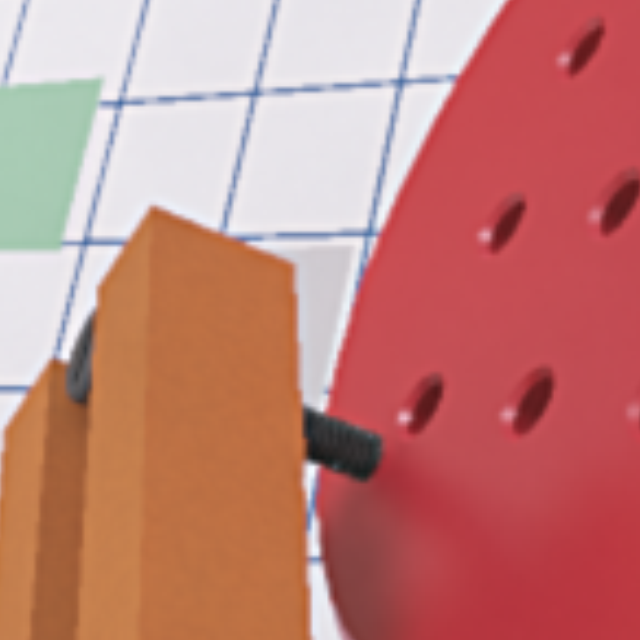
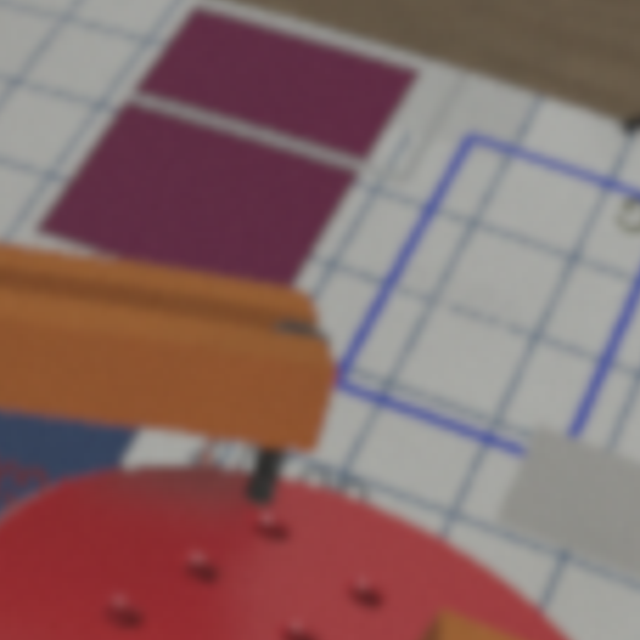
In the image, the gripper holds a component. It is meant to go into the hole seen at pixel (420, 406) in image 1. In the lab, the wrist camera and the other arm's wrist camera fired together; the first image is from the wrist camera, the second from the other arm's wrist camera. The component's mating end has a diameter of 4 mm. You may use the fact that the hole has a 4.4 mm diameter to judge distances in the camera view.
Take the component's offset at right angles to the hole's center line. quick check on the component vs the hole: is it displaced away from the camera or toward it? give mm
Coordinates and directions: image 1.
away from the camera, 2.1 mm

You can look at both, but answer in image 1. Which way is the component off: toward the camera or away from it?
Away from the camera, 2.1 mm.

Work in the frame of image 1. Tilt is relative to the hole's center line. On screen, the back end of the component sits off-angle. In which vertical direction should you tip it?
Up

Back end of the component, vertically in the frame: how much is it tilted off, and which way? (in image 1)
7.3°, down
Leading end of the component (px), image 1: (371, 458)
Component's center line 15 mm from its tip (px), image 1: (190, 388)
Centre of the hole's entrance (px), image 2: (270, 528)
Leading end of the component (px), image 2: (258, 499)
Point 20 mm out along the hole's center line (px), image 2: (322, 394)
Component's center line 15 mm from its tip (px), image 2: (285, 393)
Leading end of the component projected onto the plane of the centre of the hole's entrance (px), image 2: (257, 501)
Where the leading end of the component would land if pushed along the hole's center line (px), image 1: (375, 461)

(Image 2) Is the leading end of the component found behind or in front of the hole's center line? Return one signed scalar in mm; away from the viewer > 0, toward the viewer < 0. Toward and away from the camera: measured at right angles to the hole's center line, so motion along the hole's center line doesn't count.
4.8

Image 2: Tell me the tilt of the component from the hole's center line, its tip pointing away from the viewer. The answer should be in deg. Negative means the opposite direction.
-4.3

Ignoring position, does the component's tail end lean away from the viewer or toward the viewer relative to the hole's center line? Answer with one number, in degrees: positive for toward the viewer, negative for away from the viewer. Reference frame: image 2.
-4.3
